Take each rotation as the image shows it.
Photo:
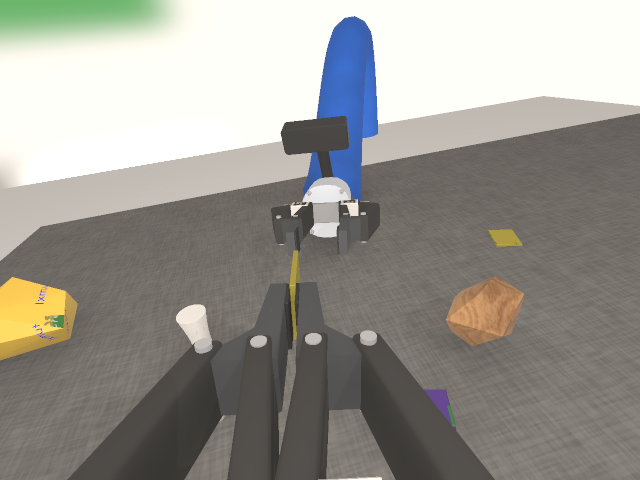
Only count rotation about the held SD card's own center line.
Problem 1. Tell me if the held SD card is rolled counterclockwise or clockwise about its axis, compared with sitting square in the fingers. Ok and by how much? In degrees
0°
